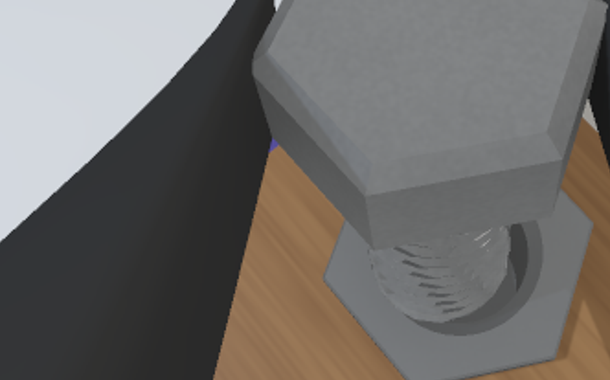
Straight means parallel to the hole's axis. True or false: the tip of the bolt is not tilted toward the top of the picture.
True
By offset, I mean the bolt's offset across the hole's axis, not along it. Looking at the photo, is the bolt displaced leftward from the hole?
Yes
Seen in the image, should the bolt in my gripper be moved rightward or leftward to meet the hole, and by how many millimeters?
Rightward, 3.0 mm
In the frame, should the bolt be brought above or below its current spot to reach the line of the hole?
Above
